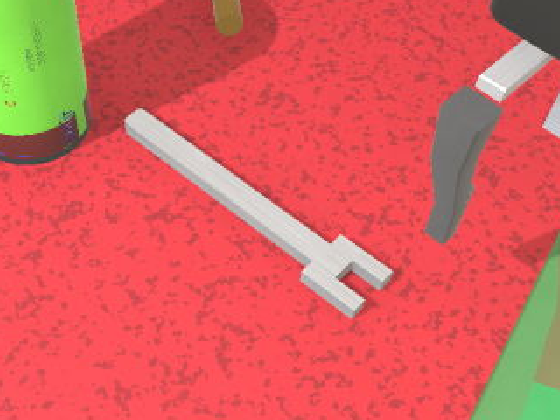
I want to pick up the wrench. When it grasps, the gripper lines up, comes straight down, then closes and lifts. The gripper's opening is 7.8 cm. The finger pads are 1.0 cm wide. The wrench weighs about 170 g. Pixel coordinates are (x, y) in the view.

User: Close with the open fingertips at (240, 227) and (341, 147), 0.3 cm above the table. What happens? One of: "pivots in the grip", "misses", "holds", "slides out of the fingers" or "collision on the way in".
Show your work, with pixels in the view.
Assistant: Way in: clear.
The fingers overlap it by 0.5 cm from their tips.
Width at the pads: 1.3 cm
Once gripped, the pads press on it head-on.
Weight: about 170 g
Center of mass: (254, 209), 0.3 cm horizontally from the middle of where it's gripped
The pads can hold that.
Answer: holds
